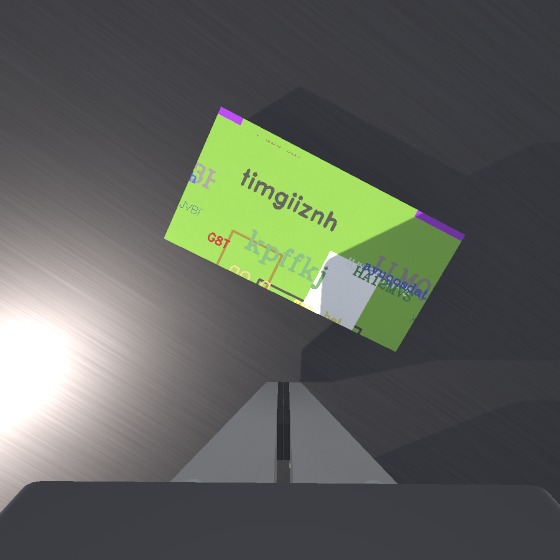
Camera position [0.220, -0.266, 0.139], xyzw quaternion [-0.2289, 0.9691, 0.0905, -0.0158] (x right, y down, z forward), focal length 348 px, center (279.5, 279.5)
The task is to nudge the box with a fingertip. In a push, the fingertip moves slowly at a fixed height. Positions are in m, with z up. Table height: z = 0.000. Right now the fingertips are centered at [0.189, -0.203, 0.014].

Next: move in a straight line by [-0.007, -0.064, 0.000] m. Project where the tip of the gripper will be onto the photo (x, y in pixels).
[379, 260]

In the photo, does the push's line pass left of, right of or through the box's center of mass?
Right of it

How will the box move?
It slides, and turns counterclockwise by about 35° (seen from above).

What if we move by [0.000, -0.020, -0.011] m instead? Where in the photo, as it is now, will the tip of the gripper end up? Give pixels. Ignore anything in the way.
[305, 344]

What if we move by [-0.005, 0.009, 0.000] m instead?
[283, 420]

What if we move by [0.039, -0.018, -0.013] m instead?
[217, 305]
